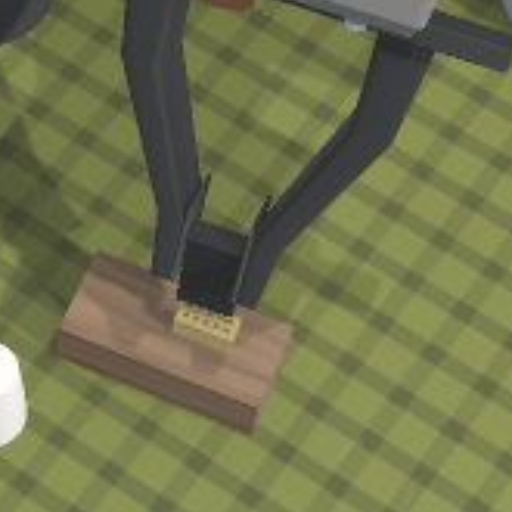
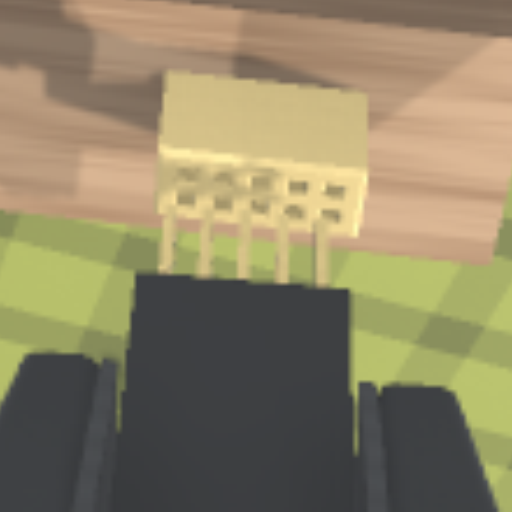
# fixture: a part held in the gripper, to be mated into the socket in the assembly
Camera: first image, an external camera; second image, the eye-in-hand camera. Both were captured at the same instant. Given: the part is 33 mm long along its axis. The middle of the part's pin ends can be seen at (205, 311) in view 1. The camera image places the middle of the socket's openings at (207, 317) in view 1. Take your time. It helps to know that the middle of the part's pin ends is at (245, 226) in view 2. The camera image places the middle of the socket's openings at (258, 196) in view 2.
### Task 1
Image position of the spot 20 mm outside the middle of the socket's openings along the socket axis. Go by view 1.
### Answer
(215, 273)
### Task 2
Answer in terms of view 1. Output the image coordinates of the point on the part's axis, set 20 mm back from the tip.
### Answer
(213, 267)
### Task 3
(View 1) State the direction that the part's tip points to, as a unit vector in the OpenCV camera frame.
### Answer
[-0.02, 0.62, 0.78]
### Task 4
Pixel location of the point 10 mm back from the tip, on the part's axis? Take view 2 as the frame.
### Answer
(238, 374)
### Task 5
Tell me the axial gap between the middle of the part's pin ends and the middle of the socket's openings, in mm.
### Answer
2.3
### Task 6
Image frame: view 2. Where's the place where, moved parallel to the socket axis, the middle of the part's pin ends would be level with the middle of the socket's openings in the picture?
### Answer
(246, 195)
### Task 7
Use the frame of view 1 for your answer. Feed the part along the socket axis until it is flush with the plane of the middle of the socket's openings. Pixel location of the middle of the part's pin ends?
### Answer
(204, 316)
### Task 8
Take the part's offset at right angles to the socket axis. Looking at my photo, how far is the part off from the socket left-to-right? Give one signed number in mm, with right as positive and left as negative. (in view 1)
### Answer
-0.8 mm
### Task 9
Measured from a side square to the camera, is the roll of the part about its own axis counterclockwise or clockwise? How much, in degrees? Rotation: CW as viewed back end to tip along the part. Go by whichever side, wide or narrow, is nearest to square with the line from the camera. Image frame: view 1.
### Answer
10 degrees clockwise
